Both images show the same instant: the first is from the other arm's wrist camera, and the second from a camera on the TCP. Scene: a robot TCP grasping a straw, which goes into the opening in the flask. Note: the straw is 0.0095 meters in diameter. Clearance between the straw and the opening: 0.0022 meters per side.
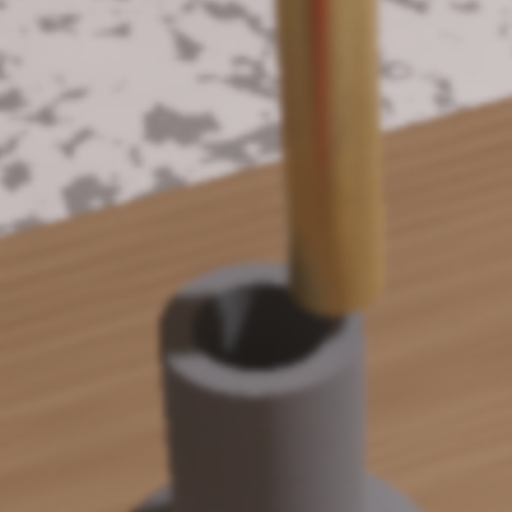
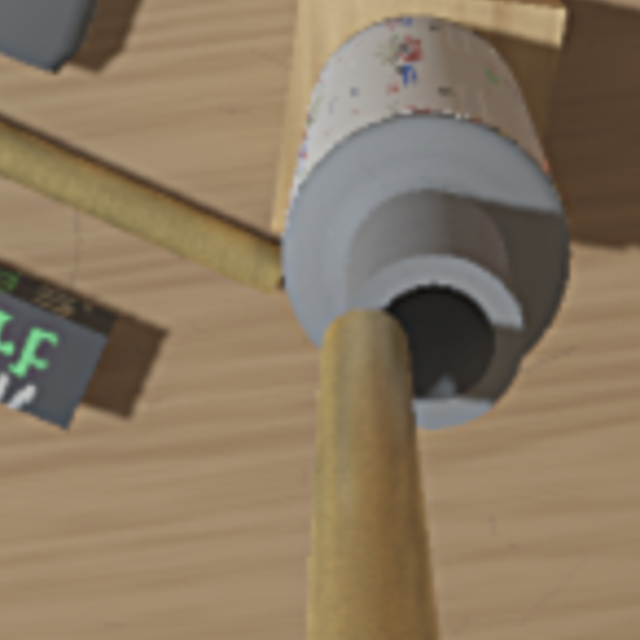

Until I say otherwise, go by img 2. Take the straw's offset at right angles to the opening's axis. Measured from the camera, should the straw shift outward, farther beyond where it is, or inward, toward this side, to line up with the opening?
Outward
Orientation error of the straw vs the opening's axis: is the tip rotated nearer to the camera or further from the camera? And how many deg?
2.3° further
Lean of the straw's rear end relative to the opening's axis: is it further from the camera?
no
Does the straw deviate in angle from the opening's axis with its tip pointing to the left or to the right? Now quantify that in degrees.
1.2° left
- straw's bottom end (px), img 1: x=335, y=282
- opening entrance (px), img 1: x=260, y=326
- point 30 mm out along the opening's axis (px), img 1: x=248, y=74
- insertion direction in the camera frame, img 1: [-0.01, 0.75, 0.67]
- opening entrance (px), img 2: x=433, y=343
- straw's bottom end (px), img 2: x=364, y=350
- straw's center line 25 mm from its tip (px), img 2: x=366, y=422
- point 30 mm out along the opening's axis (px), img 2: x=440, y=441
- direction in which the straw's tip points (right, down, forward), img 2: [-0.02, -0.28, 0.96]
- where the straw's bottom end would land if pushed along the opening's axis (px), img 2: x=365, y=338
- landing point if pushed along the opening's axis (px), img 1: x=336, y=316
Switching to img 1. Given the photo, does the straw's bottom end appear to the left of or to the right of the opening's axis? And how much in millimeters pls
7.5 mm right
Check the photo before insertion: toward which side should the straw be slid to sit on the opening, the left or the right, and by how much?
The left, 7.5 mm
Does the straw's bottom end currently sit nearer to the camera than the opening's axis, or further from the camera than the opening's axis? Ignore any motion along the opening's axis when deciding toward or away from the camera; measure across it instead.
further
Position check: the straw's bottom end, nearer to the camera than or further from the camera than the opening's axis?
further
